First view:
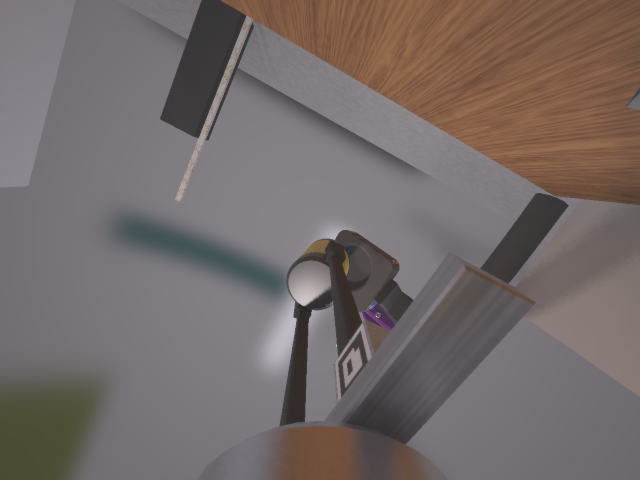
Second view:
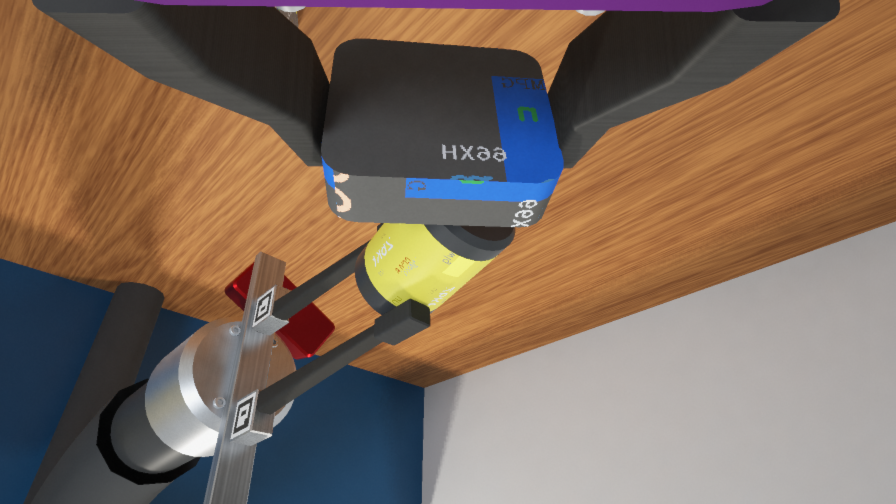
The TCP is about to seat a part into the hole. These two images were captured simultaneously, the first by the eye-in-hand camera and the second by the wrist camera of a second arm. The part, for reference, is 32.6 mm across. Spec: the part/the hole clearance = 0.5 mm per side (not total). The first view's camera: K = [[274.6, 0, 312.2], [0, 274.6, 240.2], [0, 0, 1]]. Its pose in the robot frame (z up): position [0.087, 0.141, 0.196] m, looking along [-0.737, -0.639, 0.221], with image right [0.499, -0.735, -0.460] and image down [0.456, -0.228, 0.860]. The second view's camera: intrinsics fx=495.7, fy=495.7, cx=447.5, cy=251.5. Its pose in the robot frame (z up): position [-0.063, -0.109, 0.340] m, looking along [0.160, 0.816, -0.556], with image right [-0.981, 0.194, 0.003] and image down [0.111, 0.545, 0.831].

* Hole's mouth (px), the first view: [349, 267]
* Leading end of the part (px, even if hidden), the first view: [327, 259]
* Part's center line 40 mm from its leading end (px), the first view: [316, 278]
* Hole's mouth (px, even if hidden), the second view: [446, 152]
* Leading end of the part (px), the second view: [475, 199]
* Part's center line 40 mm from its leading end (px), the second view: [408, 270]
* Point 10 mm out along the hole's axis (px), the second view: [442, 178]
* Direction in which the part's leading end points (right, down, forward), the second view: [0.54, -0.53, -0.65]
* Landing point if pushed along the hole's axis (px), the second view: [486, 156]
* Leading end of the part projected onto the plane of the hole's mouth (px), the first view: [339, 259]

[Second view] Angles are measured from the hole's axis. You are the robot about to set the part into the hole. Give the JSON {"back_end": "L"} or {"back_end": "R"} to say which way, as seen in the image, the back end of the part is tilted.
{"back_end": "L"}

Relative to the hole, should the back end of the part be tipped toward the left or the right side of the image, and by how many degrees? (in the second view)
Toward the right side, 25 degrees

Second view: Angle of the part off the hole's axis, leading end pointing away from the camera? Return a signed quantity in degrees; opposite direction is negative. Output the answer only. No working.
9

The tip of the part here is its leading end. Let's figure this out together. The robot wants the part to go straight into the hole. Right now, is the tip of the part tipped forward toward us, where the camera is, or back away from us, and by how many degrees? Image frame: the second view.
Back away from us, 9 degrees.

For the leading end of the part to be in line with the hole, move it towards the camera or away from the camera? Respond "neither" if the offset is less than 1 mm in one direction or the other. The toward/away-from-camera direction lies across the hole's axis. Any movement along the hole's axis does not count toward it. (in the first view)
Towards

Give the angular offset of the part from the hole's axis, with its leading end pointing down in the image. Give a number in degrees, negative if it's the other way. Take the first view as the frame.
-17

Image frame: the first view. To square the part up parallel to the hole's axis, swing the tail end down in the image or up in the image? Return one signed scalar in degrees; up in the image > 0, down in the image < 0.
17

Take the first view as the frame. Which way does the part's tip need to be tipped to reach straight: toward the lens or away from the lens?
Toward the lens, by 21°.
